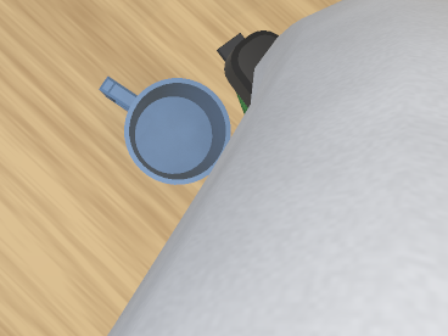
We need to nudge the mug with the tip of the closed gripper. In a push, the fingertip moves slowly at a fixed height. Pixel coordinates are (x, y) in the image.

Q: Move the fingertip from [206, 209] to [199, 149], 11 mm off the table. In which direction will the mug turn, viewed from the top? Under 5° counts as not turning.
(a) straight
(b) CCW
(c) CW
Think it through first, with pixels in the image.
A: In the image, it goes mostly up.
The center of mass is at [168, 129].
The push's line passes right of the center of mass.
Pushing up, right of the center of mass, turns it counterclockwise.
Answer: b
